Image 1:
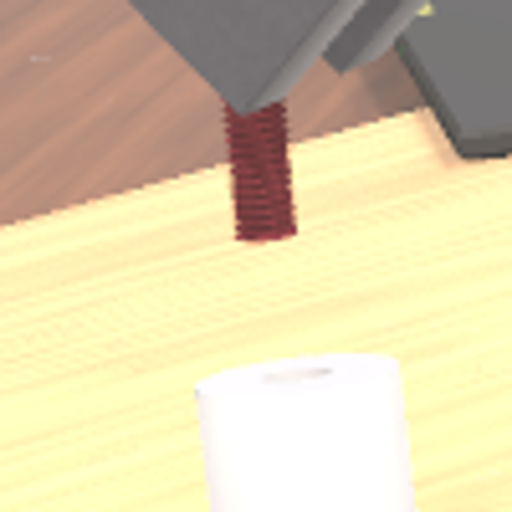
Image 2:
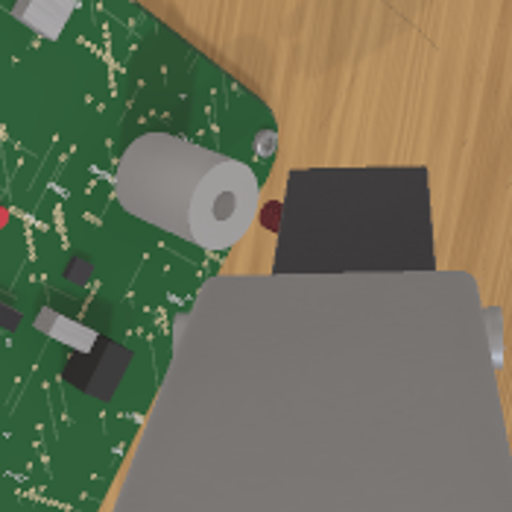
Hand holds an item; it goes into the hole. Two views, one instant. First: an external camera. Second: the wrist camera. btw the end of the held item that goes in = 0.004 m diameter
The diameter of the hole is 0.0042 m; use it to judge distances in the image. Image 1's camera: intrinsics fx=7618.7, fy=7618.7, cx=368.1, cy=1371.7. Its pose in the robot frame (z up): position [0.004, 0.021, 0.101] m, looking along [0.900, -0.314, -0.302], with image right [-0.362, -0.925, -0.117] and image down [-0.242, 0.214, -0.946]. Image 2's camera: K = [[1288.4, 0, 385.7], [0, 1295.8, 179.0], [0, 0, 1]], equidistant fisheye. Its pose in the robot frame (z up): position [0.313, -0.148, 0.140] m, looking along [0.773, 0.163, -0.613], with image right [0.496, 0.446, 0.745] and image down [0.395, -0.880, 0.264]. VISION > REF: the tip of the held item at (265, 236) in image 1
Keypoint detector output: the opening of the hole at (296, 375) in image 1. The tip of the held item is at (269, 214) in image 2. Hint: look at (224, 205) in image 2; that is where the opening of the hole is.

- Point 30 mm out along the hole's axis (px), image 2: (392, 276)
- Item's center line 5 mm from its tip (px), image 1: (258, 153)
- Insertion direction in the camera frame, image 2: [-0.74, -0.26, 0.61]
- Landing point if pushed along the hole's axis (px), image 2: (224, 195)

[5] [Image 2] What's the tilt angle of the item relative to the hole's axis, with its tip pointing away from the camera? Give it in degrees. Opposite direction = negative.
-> +2
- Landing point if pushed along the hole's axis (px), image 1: (283, 380)

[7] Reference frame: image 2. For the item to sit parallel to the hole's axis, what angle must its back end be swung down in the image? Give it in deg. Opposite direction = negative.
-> -1
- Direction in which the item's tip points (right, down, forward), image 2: [-0.72, -0.27, 0.64]
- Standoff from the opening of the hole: 8.8 mm
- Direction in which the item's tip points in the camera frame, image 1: [0.09, 0.94, 0.33]
